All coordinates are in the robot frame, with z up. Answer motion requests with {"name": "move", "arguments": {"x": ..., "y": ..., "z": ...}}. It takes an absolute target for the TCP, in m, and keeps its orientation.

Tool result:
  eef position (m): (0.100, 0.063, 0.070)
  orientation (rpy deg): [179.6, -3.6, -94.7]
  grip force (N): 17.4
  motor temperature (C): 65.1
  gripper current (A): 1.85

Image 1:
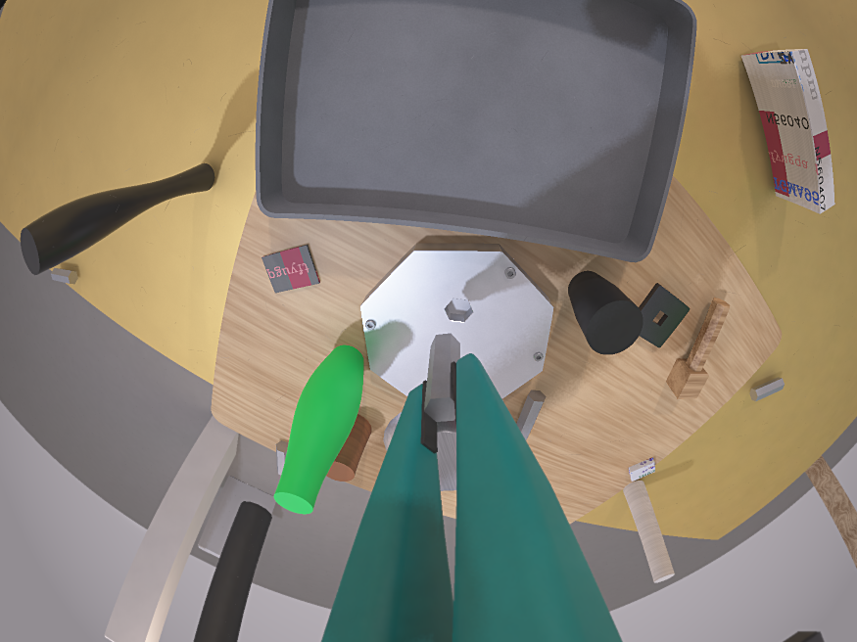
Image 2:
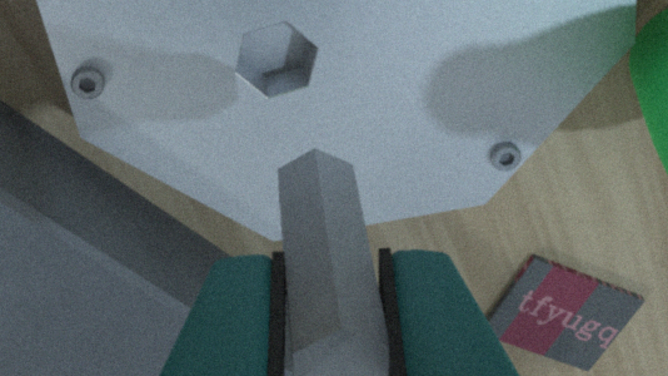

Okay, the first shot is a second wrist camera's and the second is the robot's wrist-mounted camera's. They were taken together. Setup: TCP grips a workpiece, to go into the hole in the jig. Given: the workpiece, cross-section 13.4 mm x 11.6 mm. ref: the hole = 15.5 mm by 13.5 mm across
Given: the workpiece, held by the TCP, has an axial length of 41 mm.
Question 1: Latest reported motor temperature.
65.1 C
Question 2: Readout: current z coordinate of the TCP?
0.070
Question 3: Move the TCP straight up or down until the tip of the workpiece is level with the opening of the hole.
{"name": "move", "arguments": {"x": 0.100, "y": 0.063, "z": 0.035}}
